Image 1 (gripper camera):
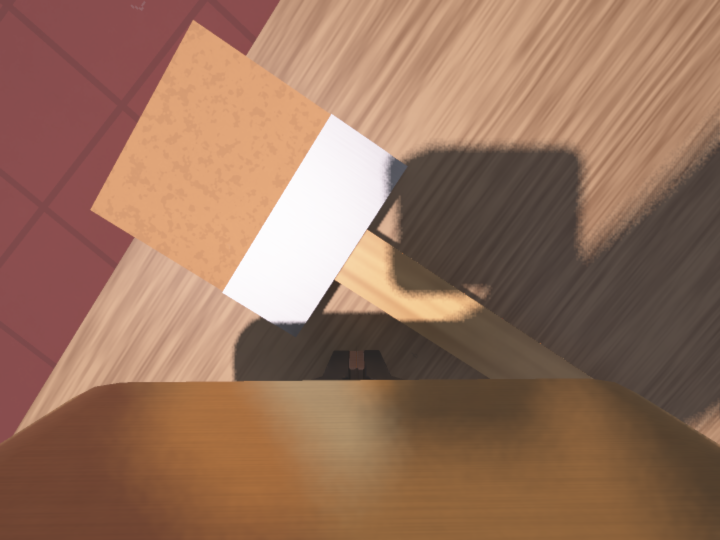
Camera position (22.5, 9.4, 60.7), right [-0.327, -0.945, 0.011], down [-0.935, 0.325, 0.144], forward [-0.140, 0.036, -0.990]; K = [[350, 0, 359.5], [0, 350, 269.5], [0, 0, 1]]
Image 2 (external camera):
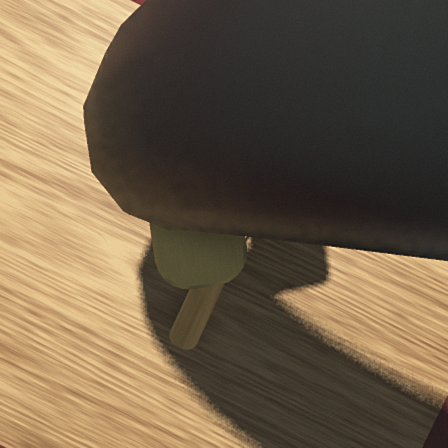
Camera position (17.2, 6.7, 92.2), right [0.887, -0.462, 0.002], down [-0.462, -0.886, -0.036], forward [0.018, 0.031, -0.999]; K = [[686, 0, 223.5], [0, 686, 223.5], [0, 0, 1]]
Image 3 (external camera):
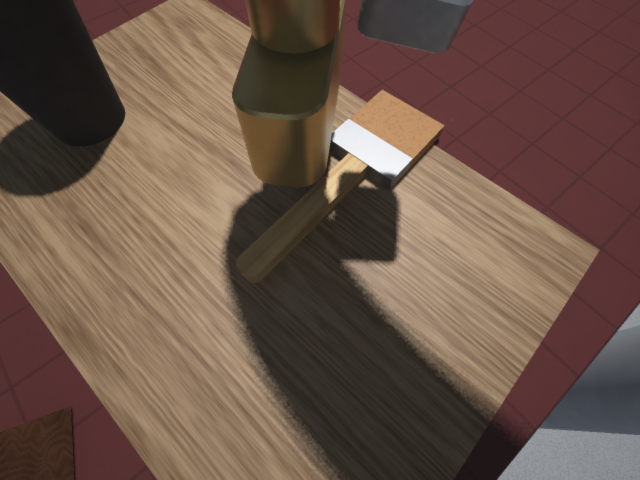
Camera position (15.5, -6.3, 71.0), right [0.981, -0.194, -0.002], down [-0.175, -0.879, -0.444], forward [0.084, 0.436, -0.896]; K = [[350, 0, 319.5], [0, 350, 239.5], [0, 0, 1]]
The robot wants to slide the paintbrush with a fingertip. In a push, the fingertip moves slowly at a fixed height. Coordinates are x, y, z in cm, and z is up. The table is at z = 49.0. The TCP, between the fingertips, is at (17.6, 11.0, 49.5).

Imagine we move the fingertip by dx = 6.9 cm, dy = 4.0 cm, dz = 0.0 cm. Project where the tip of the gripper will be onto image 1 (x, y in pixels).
(163, 217)

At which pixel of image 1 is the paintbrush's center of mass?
(347, 250)

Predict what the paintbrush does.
It slides, and turns clockwise by about 40° (seen from above).

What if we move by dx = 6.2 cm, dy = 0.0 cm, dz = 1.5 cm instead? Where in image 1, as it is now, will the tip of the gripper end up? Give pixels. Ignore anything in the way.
(281, 192)

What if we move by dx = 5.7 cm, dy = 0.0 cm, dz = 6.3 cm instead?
(221, 202)
